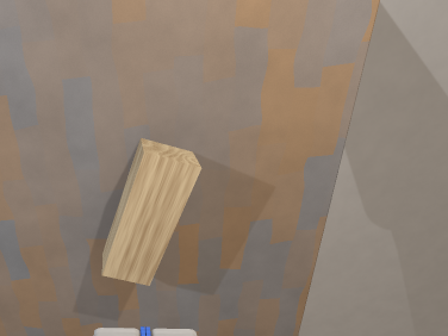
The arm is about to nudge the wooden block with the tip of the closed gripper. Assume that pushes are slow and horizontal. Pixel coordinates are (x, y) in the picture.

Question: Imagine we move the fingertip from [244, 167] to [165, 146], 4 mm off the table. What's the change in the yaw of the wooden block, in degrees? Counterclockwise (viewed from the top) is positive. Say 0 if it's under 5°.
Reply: 25
